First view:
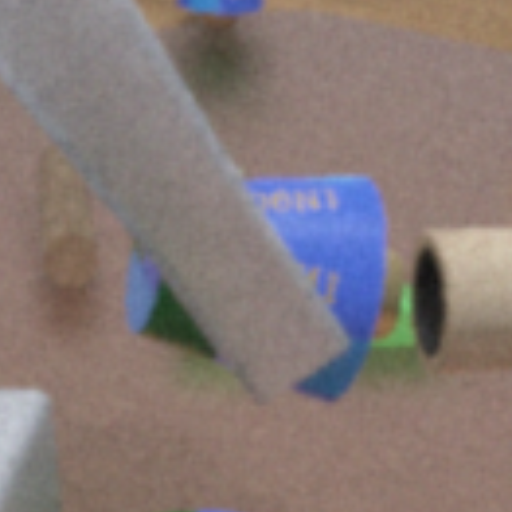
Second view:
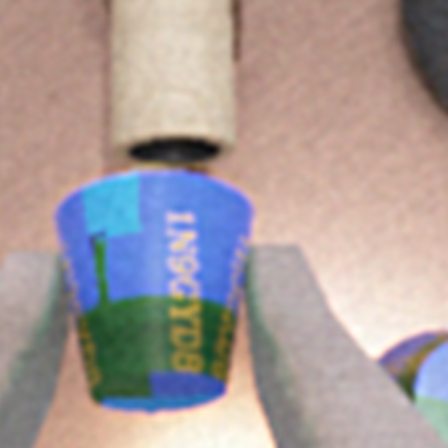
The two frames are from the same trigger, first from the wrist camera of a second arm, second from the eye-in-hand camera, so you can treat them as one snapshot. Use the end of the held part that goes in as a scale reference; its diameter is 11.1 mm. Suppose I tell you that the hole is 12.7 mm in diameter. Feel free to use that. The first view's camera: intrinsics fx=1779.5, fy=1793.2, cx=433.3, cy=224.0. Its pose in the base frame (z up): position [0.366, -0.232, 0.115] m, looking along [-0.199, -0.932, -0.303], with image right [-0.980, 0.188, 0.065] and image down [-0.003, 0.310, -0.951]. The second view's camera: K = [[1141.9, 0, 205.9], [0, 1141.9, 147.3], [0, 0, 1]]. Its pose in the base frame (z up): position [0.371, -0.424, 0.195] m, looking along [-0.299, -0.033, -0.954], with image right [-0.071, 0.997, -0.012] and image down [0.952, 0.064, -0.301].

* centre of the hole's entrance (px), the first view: [428, 302]
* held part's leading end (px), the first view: [388, 296]
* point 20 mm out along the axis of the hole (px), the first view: [268, 309]
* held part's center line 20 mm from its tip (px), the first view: [234, 272]
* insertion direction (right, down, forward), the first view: [0.96, -0.03, 0.29]
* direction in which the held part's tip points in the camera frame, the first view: [0.92, 0.16, 0.36]
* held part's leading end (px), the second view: [153, 181]
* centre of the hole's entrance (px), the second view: [174, 151]
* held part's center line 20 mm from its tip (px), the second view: [156, 314]
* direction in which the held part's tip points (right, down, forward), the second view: [-0.04, -0.87, 0.49]
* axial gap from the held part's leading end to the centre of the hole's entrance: 4 mm
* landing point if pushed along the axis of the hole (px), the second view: [153, 153]
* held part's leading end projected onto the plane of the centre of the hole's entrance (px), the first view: [421, 295]

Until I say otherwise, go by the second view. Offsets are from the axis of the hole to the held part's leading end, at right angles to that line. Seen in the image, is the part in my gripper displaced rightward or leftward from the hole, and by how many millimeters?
Leftward, 3 mm

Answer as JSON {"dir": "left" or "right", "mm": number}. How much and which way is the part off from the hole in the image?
{"dir": "left", "mm": 3}

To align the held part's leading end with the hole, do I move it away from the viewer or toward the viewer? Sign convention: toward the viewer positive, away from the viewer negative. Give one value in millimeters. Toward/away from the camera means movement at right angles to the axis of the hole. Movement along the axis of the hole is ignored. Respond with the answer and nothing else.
0

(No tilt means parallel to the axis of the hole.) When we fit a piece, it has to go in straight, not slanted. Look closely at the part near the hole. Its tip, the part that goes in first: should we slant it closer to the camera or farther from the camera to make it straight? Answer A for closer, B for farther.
A

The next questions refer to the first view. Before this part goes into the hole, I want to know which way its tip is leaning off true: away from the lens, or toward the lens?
Away from the lens

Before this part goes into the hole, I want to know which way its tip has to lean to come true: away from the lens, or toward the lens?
Toward the lens
